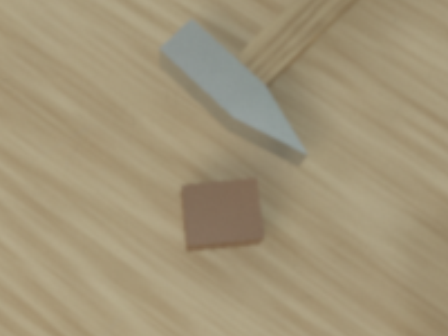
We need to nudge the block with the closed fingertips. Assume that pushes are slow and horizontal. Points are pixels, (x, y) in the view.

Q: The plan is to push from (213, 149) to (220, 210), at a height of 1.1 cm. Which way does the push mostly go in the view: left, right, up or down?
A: down

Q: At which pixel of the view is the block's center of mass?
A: (220, 215)

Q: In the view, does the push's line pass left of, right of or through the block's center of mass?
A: Through it

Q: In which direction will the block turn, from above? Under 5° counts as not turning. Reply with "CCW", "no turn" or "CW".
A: no turn
